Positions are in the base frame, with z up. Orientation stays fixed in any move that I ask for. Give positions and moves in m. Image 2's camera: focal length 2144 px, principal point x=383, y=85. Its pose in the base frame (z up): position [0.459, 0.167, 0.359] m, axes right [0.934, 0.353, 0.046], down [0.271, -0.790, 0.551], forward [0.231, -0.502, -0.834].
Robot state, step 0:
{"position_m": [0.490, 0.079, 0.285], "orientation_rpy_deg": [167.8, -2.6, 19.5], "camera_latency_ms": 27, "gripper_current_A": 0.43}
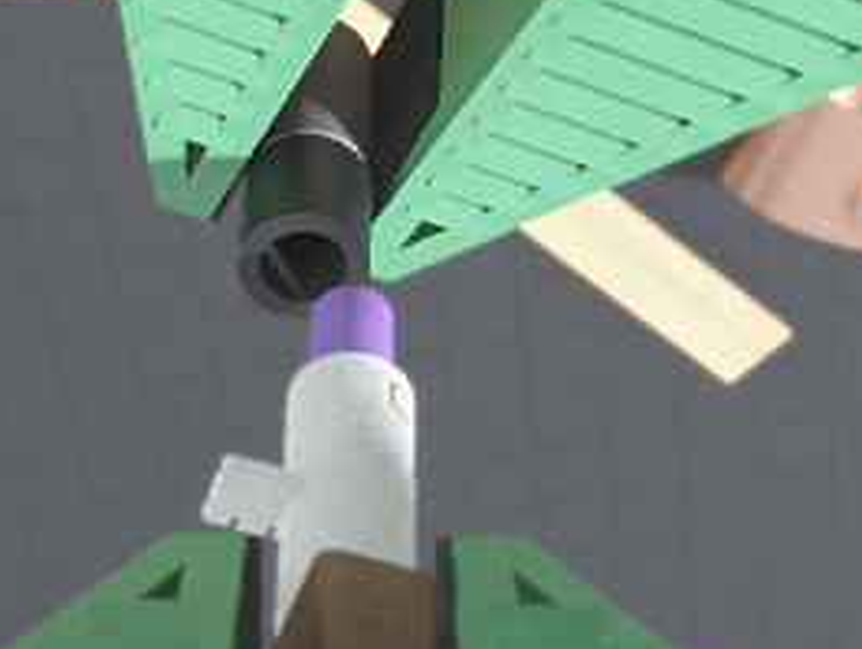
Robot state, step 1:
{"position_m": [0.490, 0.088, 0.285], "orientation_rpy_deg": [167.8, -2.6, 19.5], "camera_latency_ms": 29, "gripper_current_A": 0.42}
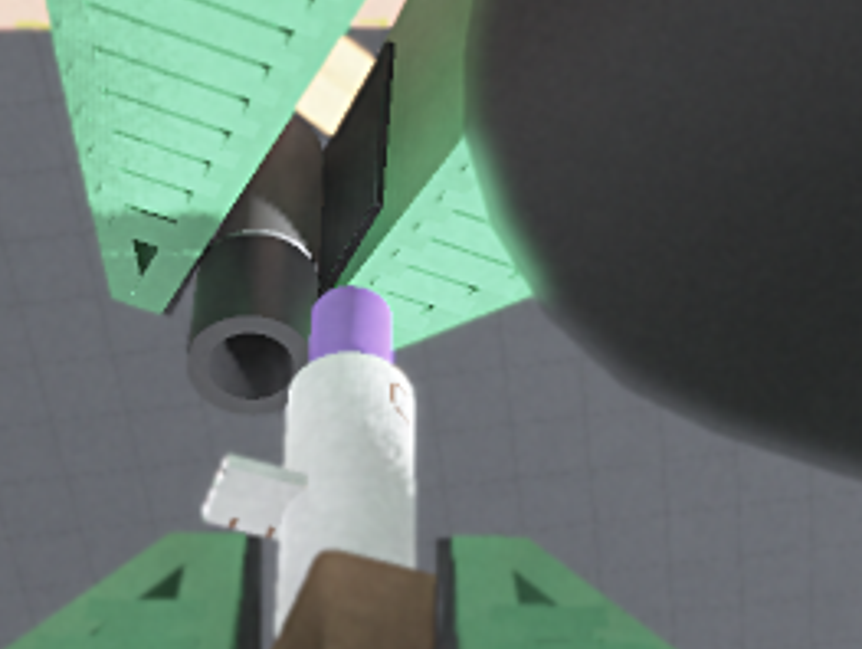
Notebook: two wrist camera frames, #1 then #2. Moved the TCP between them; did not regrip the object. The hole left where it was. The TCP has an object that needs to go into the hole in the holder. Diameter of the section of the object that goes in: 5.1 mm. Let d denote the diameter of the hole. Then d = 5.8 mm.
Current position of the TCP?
[0.490, 0.088, 0.285]

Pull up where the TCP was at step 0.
[0.490, 0.079, 0.285]
